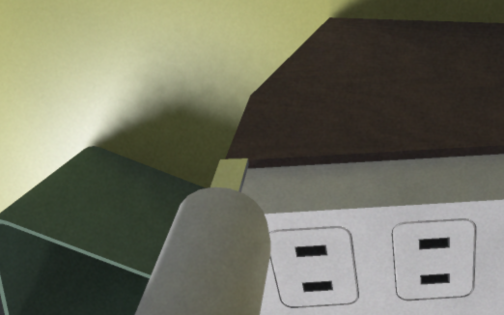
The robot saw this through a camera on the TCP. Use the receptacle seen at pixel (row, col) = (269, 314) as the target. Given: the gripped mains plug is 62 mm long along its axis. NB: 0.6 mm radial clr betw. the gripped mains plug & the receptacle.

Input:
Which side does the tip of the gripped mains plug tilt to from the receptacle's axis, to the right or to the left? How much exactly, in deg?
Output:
Left, 1°
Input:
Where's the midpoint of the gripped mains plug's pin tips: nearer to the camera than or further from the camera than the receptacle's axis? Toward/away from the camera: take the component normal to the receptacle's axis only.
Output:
Nearer
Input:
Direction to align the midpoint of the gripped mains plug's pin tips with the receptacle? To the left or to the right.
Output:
Right
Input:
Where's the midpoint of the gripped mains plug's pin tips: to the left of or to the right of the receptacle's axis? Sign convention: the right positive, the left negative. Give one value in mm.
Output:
-22.6
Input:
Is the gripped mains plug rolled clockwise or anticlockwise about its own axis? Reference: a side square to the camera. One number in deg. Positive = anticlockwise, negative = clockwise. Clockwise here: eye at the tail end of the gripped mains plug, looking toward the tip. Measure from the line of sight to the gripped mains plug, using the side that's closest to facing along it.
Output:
23
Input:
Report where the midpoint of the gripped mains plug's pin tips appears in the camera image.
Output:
(239, 184)
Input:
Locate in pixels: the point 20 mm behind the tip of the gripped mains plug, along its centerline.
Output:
(225, 233)
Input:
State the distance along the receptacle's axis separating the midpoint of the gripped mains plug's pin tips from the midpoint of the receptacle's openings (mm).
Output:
3.1 mm
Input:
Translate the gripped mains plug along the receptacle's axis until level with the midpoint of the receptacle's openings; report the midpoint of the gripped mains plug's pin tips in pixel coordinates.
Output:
(241, 177)
